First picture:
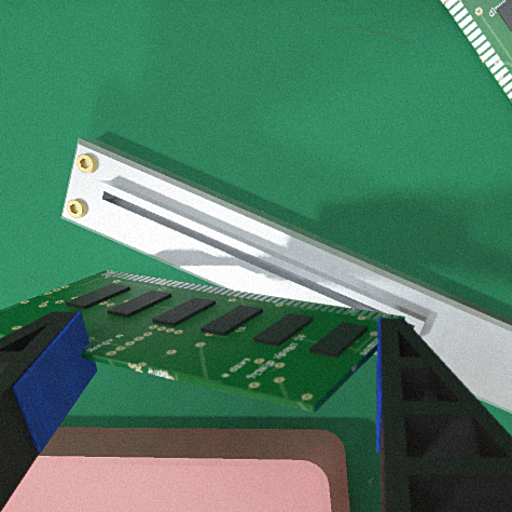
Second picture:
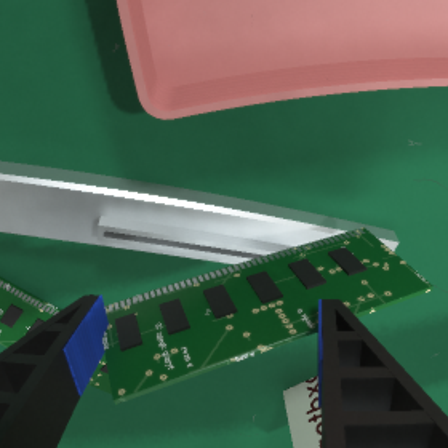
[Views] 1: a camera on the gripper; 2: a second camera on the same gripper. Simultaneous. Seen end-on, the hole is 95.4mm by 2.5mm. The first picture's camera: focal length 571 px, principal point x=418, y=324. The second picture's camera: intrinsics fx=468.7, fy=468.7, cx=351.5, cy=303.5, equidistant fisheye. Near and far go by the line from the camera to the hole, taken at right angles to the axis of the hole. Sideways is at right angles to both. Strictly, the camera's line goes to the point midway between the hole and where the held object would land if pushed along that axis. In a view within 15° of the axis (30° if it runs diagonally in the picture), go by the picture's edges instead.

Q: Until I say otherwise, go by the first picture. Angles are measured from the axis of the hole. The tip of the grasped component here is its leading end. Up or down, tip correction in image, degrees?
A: Down 2.1°

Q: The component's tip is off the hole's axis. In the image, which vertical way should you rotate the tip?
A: Down

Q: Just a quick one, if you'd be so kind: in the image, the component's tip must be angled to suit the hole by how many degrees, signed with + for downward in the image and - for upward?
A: +2.1°

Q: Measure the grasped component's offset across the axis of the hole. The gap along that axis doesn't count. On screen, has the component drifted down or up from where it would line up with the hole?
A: Down

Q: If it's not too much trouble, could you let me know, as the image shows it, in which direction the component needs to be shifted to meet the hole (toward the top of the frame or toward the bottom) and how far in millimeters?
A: Toward the top of the frame, 6 mm

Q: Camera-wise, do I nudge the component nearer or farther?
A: nearer

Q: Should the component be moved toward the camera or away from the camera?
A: toward the camera

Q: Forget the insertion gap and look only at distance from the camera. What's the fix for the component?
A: Move it toward the camera.

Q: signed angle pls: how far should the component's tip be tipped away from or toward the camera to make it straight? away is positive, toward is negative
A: +18.3°

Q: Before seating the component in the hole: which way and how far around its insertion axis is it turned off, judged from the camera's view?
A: counterclockwise 20.8°

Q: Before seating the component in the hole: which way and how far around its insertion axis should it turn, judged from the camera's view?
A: clockwise 20.8°
